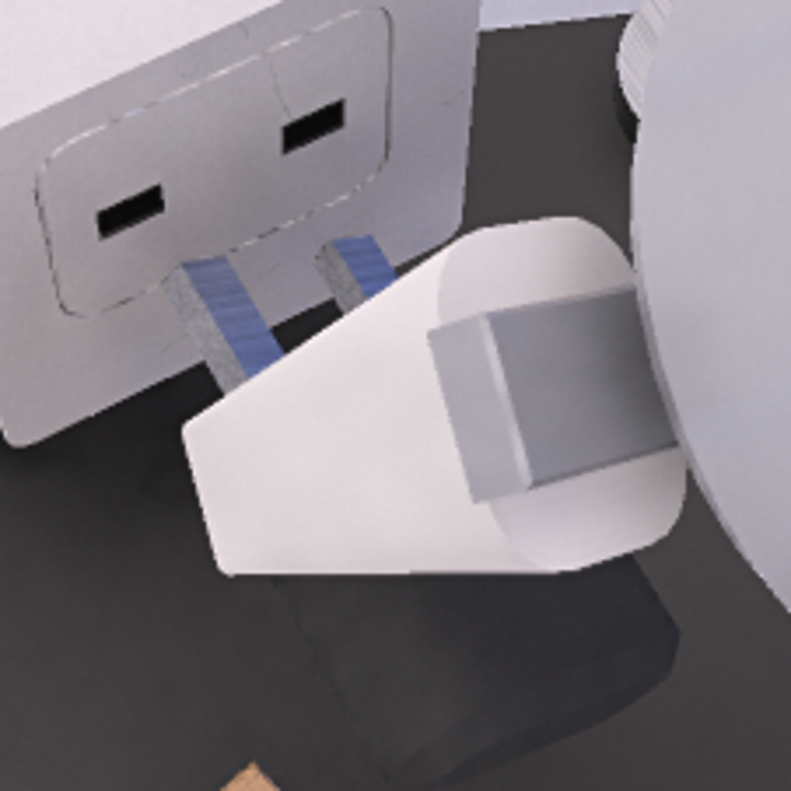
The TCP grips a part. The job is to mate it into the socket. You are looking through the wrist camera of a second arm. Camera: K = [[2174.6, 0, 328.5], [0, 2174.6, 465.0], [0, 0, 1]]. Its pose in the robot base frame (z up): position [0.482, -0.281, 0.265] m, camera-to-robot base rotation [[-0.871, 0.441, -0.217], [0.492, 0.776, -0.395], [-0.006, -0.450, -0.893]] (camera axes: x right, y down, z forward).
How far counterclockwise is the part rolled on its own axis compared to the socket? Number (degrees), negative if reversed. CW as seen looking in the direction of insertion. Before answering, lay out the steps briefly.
Across its tip, its midline runs from (258, 266) to (277, 244)
Matched to the socket, that would run from (267, 263) to (268, 247)
So it's rolled about 33° clockwise
So: -33
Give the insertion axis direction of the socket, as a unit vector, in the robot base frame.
[0.00, -1.00, 0.00]
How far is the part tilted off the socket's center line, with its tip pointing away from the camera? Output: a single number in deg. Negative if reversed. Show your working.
If it were straight, the part would be seen about 61° from end-on
It's seen about 68° from end-on
Its rear end leans 68 - 61 = 7° away from the camera, so its tip points towards the camera
So: -7
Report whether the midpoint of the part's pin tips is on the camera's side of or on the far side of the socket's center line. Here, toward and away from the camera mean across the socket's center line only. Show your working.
Tip at (268, 255), socket at (223, 169)
Gap along the axis ≈ 9.2 mm
Pushed straight in, it lands at (227, 193)
Its miss has a component of 22.5 px away from the camera
Scale that way ≈ 4.85 px/mm
Offset = 22.5 / 4.85 = 4.6 mm
So: far side
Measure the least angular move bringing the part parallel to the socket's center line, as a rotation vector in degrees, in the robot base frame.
[7, 0, 0]
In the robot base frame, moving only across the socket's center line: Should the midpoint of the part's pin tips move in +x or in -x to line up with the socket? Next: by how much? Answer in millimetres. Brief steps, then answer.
Move right ≈ 1.0 mm, along [-0.96, 0.00, 0.27]
Move away from the camera ≈ -4.6 mm, along [-0.27, 0.00, -0.96]
x: 1.0 × -0.96 + -4.6 × -0.27 = 0.3 mm
So: 0.3 mm +x
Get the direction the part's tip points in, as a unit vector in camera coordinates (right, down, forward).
[-0.49, -0.83, 0.28]
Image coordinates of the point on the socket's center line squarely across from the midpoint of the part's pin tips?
(264, 232)
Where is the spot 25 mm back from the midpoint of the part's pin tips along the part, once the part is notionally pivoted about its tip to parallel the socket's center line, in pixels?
(386, 436)
